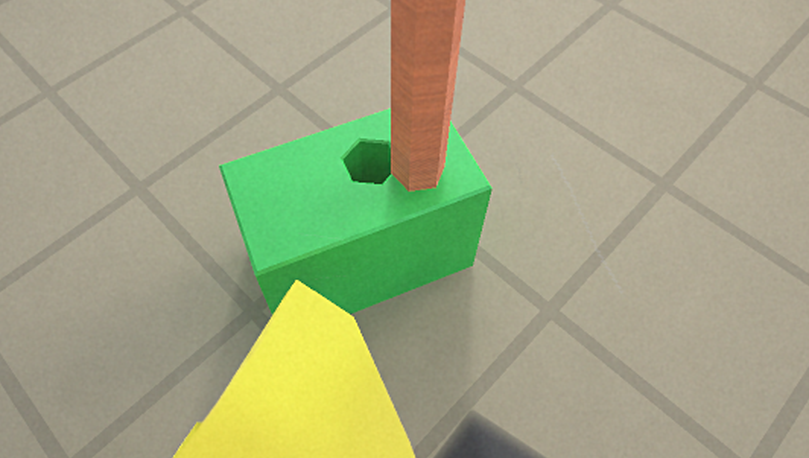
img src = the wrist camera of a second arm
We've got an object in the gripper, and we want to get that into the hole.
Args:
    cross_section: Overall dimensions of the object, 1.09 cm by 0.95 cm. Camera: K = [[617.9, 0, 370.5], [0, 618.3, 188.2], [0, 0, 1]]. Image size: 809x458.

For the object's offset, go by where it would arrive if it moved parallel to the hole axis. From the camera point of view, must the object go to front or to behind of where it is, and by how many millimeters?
To behind, 2.3 mm

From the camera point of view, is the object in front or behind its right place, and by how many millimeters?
In front, 2.3 mm
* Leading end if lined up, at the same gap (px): (370, 160)
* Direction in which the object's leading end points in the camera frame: [0.03, 0.54, 0.84]
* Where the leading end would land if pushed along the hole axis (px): (417, 170)
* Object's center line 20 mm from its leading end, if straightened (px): (422, 104)

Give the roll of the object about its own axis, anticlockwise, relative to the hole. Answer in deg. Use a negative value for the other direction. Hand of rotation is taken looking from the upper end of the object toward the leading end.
16

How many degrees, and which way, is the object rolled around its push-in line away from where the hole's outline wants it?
16° counterclockwise.
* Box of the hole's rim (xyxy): [343, 140, 397, 182]

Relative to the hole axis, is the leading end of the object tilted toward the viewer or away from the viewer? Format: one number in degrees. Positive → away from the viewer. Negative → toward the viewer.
0

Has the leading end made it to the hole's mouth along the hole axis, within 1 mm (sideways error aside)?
Yes
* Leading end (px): (418, 170)
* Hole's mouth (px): (370, 161)
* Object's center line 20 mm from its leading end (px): (422, 104)
